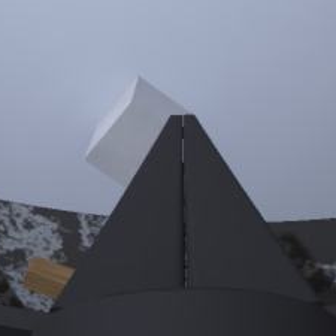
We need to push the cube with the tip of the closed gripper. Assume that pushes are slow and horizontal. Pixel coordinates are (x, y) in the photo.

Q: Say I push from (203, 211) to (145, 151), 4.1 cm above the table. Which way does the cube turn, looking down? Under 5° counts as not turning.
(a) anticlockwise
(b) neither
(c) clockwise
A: b
